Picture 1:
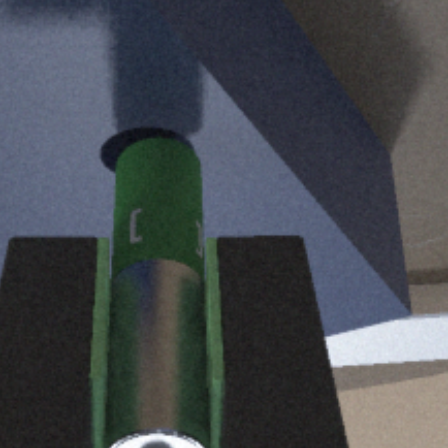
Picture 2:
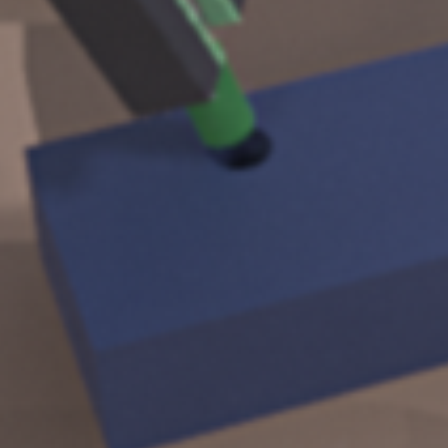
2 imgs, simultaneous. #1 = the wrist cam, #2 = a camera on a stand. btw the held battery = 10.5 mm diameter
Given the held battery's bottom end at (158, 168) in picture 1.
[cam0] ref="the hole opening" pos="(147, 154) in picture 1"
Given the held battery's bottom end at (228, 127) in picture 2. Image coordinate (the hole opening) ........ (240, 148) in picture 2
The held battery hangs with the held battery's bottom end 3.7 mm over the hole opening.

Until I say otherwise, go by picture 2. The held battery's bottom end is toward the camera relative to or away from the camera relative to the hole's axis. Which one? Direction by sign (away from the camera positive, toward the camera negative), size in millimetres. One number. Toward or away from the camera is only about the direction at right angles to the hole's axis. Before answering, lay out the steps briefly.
Picture 2: tip at (228, 127), hole at (240, 148)
Picture 1: tip at (158, 168), hole at (147, 154)
Let g be the gap along the axis, d the offset away from picture 2's camera, and s the offset to the right in picture 2
s ≈ -2.0 mm
In picture 2 it looks 4.1 mm out along the axis: 0.71 g + 0.7 d = 4.1
In picture 1 it looks 1.7 mm out along the axis: 0.83 g - 0.16 d + 0.53 s = 1.7
Solving: g = 3.7 mm, d = 2.1 mm
=> +2.1
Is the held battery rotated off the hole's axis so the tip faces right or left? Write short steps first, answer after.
Tip at (228, 127)
10 mm back along its center line: (209, 90)
If it were straight, that would be at (224, 89)
The difference has a component of 14.5 px left
At about 5.5 px/mm, that's 14.5 / 5.5 = 2.6 mm
Its rear end leans asin(2.6 / 10) = 15° that way, so its tip points right
=> right
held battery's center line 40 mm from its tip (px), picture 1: (156, 431)
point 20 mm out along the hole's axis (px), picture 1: (149, 295)
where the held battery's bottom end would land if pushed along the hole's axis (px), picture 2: (229, 141)
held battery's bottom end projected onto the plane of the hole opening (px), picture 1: (158, 143)
